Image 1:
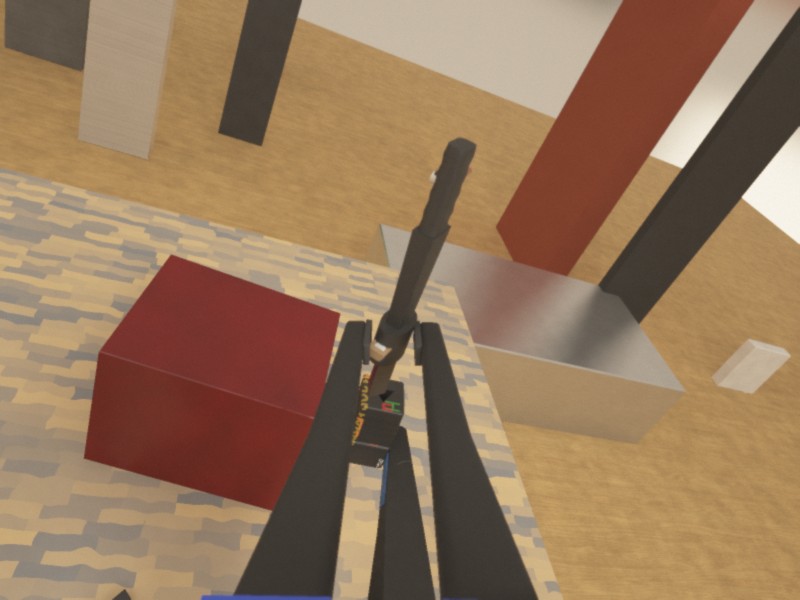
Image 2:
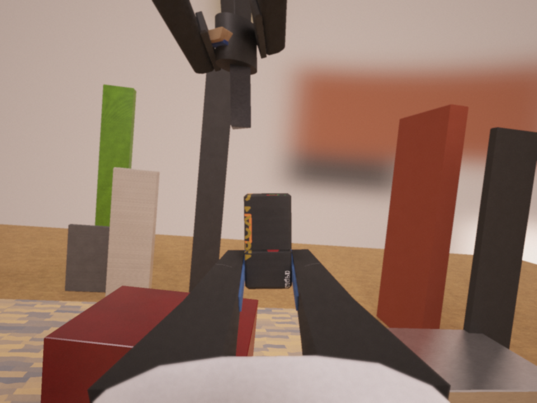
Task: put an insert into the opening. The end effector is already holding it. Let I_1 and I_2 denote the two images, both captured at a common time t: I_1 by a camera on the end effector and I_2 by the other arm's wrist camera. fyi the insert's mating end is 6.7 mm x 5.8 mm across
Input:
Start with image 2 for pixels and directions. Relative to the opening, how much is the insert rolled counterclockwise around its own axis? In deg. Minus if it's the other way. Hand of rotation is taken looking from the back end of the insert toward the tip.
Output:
-28
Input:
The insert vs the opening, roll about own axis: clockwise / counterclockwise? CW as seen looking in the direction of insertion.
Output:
clockwise
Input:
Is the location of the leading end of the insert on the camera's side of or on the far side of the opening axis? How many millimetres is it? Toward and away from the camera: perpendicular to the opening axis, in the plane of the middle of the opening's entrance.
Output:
21.4 mm to the camera's side
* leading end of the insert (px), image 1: (373, 391)
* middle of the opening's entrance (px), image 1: (383, 393)
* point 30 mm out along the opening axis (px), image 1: (406, 332)
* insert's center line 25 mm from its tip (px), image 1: (394, 331)
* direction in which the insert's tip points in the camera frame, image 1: [-0.28, 0.79, 0.55]
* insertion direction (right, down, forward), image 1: [-0.28, 0.79, 0.55]
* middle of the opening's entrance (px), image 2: (267, 194)
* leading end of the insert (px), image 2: (238, 128)
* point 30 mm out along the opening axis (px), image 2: (266, 109)
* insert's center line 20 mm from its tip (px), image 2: (237, 58)
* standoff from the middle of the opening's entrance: 20.5 mm
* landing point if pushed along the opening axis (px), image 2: (239, 197)
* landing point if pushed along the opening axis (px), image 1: (357, 433)
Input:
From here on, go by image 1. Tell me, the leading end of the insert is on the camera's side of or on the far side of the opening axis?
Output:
camera's side
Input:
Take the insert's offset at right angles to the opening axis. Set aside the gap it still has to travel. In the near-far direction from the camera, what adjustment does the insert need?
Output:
Move it farther from the camera.
